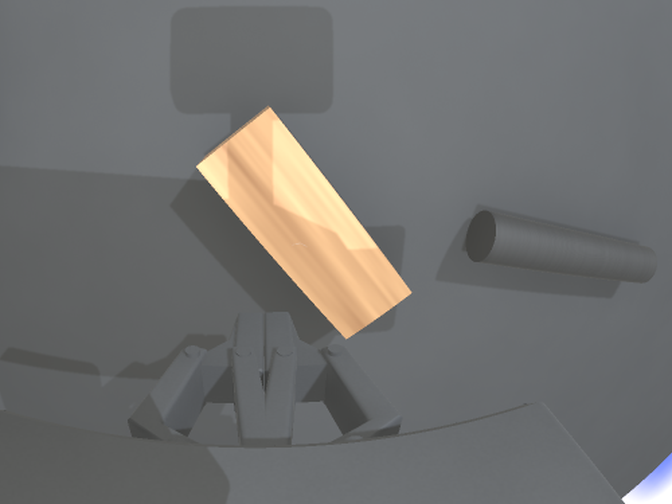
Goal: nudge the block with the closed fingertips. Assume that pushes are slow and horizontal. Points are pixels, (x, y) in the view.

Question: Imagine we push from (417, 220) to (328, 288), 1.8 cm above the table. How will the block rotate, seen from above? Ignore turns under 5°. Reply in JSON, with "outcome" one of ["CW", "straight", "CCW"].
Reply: {"outcome": "CW"}
